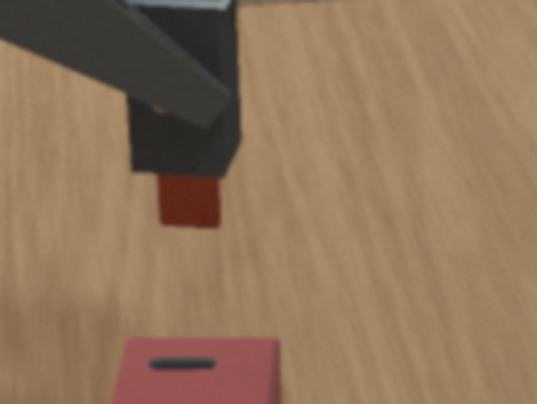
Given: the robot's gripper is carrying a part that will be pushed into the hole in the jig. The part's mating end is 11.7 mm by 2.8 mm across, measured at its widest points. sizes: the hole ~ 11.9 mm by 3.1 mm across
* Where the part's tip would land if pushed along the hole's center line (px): (197, 363)
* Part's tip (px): (190, 224)
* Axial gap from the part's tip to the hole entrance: 29.5 mm
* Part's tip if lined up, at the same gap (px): (175, 224)
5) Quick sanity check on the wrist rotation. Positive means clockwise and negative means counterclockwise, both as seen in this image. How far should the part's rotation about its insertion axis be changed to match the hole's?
-7°
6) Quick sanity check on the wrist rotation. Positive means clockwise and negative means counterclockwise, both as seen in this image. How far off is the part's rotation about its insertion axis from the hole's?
7°
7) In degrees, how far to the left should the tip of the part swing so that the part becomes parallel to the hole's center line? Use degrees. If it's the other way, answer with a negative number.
0
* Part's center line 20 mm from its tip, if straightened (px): (185, 125)
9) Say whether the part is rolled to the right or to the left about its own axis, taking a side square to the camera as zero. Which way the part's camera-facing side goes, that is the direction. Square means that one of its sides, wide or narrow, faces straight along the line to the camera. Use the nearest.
Left
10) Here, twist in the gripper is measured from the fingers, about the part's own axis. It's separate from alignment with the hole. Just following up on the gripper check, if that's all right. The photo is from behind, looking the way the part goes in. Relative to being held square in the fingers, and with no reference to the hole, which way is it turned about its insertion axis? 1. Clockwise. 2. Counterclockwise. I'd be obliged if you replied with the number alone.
1
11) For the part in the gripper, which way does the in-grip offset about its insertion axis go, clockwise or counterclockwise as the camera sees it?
clockwise
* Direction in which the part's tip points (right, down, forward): [-0.01, 0.92, 0.39]
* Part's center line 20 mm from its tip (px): (185, 125)
